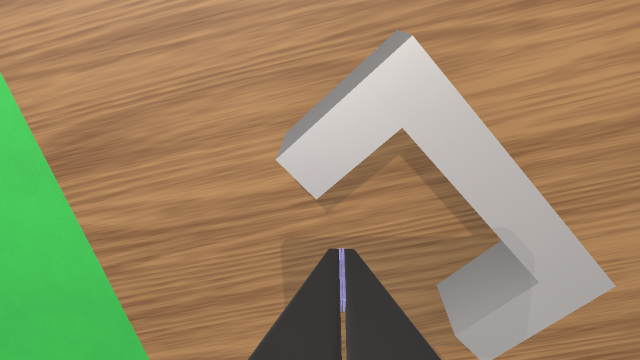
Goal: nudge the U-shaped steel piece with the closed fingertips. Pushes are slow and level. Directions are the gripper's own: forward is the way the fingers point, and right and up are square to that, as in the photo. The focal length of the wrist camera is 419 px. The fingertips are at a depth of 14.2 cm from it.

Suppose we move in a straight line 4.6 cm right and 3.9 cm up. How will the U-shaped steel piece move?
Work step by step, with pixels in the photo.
The push goes from [341, 253] to [497, 147].
In the photo, it goes mostly right.
The center of mass is at [459, 193]. Projected to the push's height, it's at [463, 199].
The push's line passes above the center of mass.
Pushing right, above the center of mass, turns it clockwise.
Answer: It slides, and turns clockwise by about 20° (seen from above).

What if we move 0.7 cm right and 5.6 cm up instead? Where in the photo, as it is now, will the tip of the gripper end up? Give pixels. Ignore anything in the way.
[370, 88]

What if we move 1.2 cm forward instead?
[340, 234]
